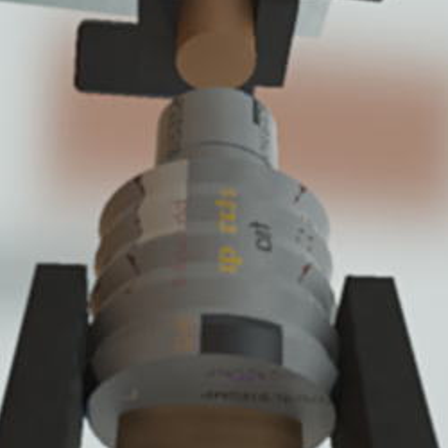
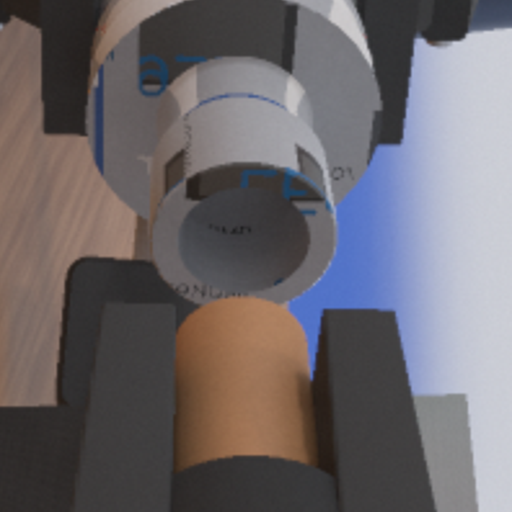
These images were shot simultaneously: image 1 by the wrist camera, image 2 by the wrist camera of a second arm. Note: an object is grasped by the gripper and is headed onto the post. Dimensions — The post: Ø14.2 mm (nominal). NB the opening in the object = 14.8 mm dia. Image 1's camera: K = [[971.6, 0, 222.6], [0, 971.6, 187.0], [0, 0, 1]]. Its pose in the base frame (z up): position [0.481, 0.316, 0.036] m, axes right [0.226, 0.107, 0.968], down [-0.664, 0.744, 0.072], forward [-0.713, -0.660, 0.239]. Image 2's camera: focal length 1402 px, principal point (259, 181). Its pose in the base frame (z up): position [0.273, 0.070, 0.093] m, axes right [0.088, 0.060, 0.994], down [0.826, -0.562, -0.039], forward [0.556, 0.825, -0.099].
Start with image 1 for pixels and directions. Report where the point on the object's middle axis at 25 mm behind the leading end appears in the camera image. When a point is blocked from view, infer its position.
(214, 240)

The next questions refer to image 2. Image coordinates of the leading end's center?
(243, 241)

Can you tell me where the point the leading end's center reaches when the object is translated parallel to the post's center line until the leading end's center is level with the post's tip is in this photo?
(247, 307)

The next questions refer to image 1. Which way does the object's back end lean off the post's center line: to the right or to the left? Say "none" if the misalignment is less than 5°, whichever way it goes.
none

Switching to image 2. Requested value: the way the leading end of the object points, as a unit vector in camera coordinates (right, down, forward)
[0.06, 0.57, -0.82]

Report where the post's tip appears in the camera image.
(240, 349)

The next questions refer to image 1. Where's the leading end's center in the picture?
(216, 130)

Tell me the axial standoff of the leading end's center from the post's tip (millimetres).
11.7

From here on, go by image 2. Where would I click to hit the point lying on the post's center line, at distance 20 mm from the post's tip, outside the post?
(236, 238)

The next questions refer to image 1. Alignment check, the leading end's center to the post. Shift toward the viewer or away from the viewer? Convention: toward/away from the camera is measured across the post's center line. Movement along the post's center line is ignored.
Toward

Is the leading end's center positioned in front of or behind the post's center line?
Behind

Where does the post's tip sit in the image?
(216, 62)

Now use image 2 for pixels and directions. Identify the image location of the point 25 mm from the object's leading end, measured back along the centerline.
(234, 122)

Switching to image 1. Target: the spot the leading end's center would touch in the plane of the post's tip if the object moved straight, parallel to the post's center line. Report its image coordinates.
(215, 86)

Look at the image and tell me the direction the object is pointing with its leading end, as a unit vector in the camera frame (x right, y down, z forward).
[0.01, -0.74, 0.67]

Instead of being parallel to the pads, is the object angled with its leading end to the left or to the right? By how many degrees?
1° right

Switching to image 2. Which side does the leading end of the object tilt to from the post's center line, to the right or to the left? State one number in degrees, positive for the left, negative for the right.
-1
